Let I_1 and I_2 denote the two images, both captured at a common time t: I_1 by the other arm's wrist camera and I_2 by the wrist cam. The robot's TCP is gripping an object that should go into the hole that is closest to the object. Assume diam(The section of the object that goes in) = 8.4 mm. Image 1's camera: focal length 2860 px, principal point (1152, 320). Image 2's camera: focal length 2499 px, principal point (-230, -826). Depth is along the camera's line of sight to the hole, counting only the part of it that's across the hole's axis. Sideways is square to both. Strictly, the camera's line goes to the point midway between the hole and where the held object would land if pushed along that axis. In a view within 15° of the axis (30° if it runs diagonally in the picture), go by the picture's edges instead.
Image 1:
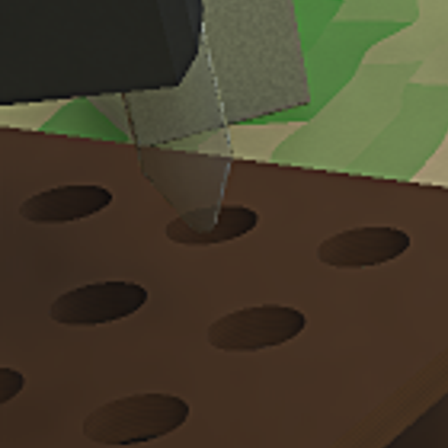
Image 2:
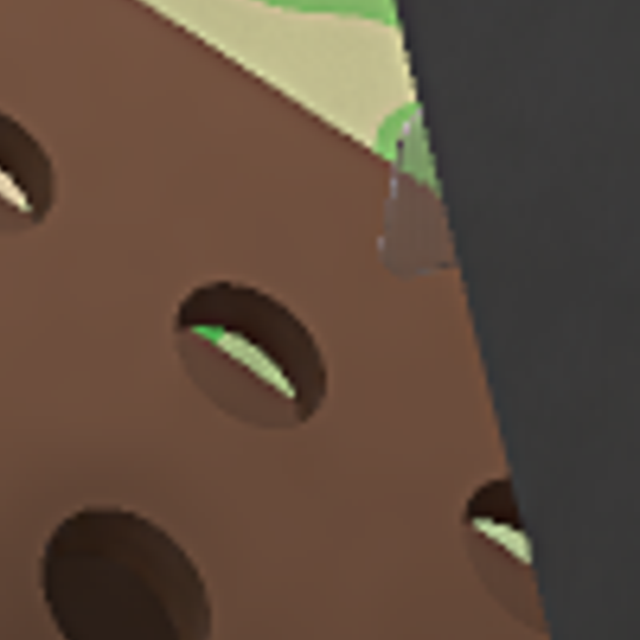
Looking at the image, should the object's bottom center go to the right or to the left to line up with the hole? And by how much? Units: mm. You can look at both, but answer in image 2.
4 mm left
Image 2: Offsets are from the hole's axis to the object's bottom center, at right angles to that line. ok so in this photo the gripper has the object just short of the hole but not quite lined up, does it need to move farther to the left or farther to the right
farther to the left
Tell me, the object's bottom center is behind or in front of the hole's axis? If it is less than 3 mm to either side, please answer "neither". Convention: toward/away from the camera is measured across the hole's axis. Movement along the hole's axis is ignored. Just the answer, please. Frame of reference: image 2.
neither
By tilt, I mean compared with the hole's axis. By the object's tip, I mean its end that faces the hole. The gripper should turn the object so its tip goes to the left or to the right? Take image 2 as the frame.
So the tip goes to the right.
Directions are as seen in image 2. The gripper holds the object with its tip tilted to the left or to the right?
The tip is tilted to the left.
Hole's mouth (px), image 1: (255, 328)
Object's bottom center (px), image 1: (203, 226)
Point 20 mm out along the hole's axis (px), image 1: (219, 143)
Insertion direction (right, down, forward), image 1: [0.03, 0.88, 0.47]
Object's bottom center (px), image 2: (396, 262)
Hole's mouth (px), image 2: (250, 354)
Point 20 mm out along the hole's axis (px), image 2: (377, 136)
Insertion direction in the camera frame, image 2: [-0.26, 0.84, 0.48]
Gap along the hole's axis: 13 mm
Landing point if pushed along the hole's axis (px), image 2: (311, 401)
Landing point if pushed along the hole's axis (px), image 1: (228, 347)
